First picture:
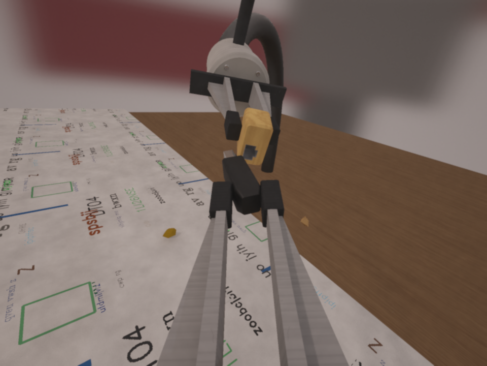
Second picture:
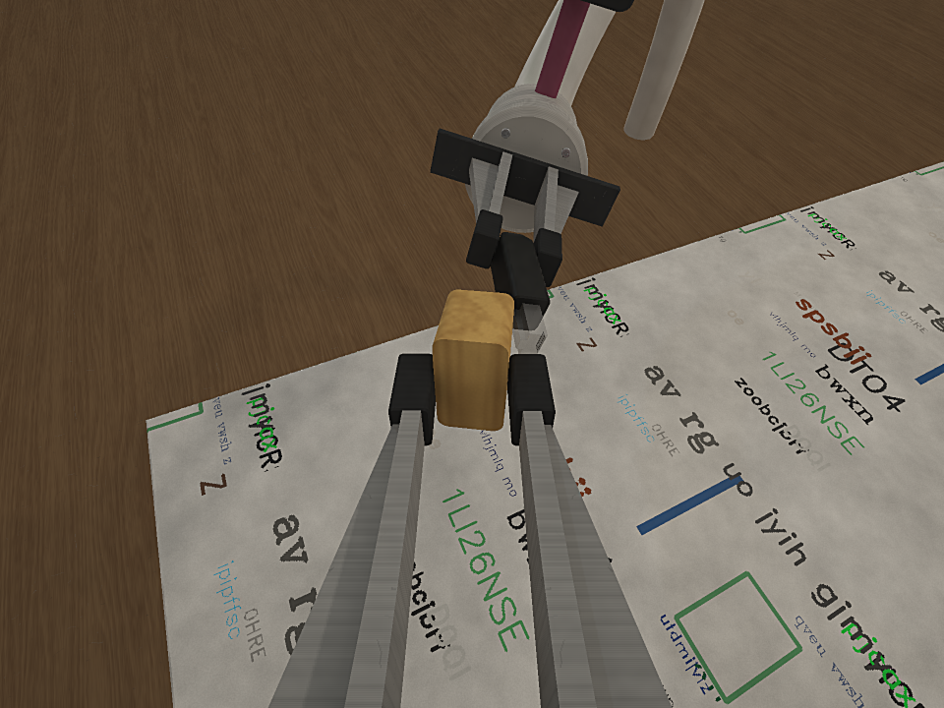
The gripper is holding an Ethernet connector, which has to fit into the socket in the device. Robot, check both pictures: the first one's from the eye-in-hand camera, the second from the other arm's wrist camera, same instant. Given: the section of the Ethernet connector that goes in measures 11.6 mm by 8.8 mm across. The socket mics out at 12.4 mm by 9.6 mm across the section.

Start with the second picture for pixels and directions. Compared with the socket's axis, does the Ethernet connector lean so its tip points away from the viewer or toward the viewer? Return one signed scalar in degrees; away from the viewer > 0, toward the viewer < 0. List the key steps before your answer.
Tip at (532, 345)
50 mm back along its center line: (511, 254)
If it were straight, that would be at (536, 272)
The difference has a component of 17.7 px toward the viewer
At about 2.1 px/mm, that's 17.7 / 2.1 = 8.4 mm
Its tail end leans asin(8.4 / 50) = 10° that way, so its tip points away from the viewer
So: 10

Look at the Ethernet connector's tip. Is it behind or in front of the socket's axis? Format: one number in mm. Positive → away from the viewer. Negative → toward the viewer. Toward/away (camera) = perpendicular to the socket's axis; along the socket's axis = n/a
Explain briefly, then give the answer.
The second picture: tip at (532, 345), socket at (488, 348)
The first picture: tip at (228, 157), socket at (248, 152)
Let g be the gap along the axis, d the offset away from the second picture's camera, and s the offset to the right in the second picture
s ≈ 15.1 mm
In the second picture it looks 3.6 mm out along the axis: 0.65 g - 0.76 d + 0.06 s = 3.6
In the first picture it looks 2.7 mm out along the axis: 0.56 g + 0.8 d - 0.21 s = 2.7
Solving: g = 7.0 mm, d = 2.4 mm
So: 2.4

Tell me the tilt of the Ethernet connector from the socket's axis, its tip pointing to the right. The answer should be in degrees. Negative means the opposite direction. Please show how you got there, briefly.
Tip at (532, 345)
50 mm back along its center line: (511, 254)
If it were straight, that would be at (536, 272)
The difference has a component of 27.2 px to the left
At about 2.36 px/mm, that's 27.2 / 2.36 = 11.5 mm
Its tail end leans asin(11.5 / 50) = 13° that way, so its tip points to the right
So: 13

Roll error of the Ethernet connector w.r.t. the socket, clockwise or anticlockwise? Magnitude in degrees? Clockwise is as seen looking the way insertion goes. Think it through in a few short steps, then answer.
Across its tip, its midline runs from (521, 344) to (544, 346)
Matched to the socket, that would run from (520, 346) to (545, 344)
So it's rolled about 14° anticlockwise
So: anticlockwise, 14°
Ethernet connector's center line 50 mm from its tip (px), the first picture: (248, 197)
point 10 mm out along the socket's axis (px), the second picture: (491, 330)
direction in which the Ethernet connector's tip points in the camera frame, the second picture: [0.10, 0.78, -0.62]
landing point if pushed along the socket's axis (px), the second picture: (532, 359)
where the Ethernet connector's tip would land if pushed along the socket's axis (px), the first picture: (228, 152)

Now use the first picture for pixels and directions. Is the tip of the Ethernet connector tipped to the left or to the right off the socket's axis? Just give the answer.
left

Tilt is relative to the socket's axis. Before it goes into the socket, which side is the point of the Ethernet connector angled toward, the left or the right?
It's angled toward the left.
